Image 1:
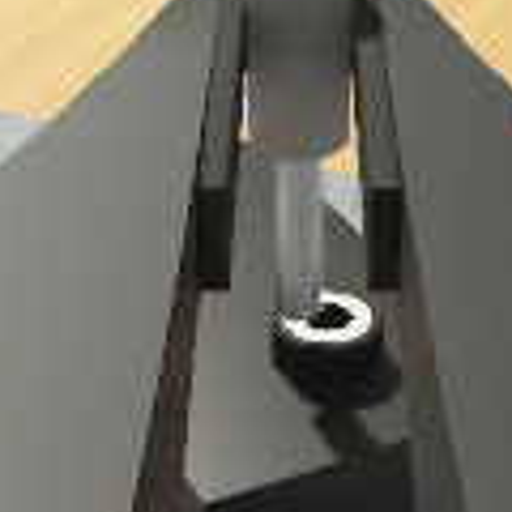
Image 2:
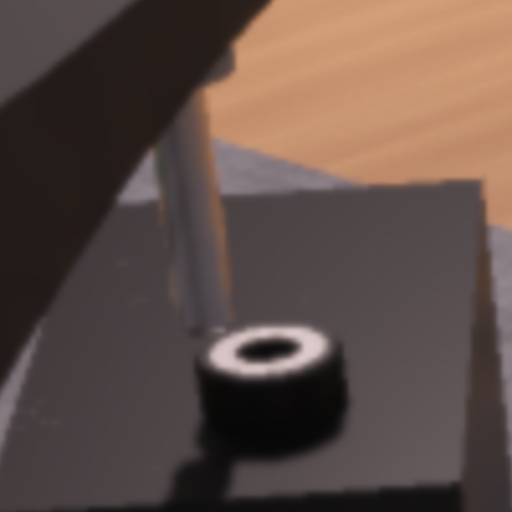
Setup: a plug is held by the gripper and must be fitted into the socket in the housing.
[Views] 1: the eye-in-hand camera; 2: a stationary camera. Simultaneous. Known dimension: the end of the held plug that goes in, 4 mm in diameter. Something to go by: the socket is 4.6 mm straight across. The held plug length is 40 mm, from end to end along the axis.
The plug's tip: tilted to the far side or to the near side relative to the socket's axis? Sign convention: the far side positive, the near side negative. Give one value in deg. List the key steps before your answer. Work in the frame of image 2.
Tip at (207, 327)
10 mm back along its center line: (187, 188)
If it were straight, that would be at (188, 187)
The difference has a component of 0.1 px to the near side
At about 5.3 px/mm, that's 0.1 / 5.3 = 0.0 mm
Its rear end leans asin(0.0 / 10) = 0° that way
Answer: 0
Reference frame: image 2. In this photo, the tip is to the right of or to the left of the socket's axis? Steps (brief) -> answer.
Tip at (207, 327), socket at (268, 350)
Gap along the axis ≈ 2.6 mm
Pushed straight in, it lands at (212, 363)
Its miss has a component of 57.1 px left
Scale that way ≈ 14.95 px/mm
Offset = 57.1 / 14.95 = 3.8 mm
Answer: left
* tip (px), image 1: (298, 313)
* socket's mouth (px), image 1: (327, 317)
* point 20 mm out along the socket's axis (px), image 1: (329, 125)
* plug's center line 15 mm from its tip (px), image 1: (298, 167)
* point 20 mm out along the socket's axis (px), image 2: (231, 69)
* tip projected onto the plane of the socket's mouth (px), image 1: (298, 336)
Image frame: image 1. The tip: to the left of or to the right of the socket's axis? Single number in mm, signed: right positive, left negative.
-2.5
